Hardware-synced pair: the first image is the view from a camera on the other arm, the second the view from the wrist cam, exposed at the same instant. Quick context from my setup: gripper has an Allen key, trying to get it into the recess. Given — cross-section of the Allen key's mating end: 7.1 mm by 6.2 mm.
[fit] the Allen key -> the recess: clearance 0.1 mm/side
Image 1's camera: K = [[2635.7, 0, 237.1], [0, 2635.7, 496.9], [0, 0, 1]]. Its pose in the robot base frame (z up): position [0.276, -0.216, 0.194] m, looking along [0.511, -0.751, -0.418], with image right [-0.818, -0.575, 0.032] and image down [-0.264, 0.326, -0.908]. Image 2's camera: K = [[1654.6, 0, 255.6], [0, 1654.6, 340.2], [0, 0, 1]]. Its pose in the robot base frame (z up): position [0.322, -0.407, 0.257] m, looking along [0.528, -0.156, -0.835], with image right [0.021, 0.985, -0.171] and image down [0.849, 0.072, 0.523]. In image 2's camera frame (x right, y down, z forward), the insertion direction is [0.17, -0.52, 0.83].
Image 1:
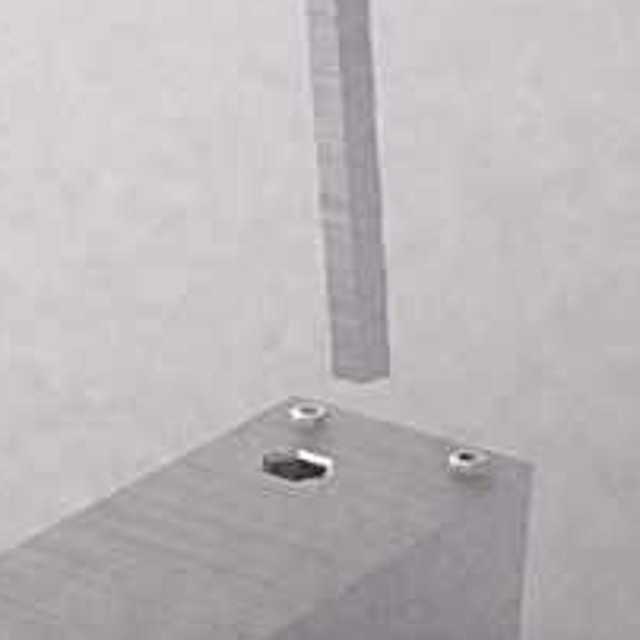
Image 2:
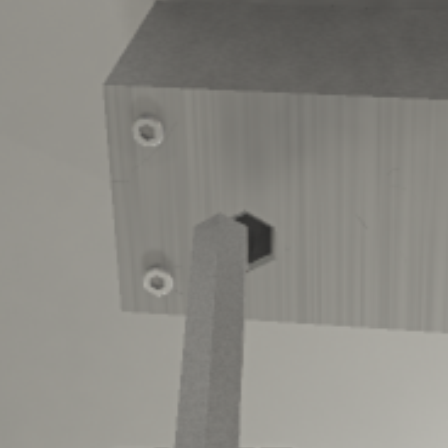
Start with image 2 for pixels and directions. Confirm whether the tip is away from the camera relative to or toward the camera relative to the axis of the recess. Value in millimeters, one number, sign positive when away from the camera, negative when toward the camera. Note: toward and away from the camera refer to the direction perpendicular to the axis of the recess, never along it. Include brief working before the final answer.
Image 2: tip at [220, 237], recess at [245, 241]
Image 1: tip at [363, 370], recess at [297, 465]
Let g be the gap along the axis, d the offset away from image 2's camera, and s the offset to the right in image 2
s ≈ -3.1 mm
In image 2 it looks 0.6 mm out along the axis: 0.5 g + 0.86 d + 0.01 s = 0.6
In image 1 it looks 10.6 mm out along the axis: 0.91 g + 0.32 d - 0.24 s = 10.6
Solving: g = 13.3 mm, d = -7.0 mm
=> -7.0

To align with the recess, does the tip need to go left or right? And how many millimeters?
Right, 3.1 mm

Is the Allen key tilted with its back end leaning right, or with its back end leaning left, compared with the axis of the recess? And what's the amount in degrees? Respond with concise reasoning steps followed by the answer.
Tip at [220, 237]
30 mm back along its center line: [211, 383]
If it were straight, that would be at [165, 374]
The difference has a component of 46.2 px right
At about 9.71 px/mm, that's 46.2 / 9.71 = 4.8 mm
Its back end leans asin(4.8 / 30) = 9° that way, so its tip points left
=> Right, 9°

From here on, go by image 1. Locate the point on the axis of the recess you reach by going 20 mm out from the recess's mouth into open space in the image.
[304, 297]

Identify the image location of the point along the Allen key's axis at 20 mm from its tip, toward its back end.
[351, 202]

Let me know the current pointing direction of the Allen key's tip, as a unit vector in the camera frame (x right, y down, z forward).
[0.08, 0.85, 0.51]

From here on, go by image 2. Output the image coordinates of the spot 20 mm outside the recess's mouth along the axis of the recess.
[215, 322]

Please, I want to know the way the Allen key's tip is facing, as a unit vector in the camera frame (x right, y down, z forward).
[0.01, -0.55, 0.83]

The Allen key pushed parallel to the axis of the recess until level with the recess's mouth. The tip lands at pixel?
[240, 187]

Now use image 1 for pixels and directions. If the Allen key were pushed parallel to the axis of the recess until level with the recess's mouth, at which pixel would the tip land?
[357, 482]
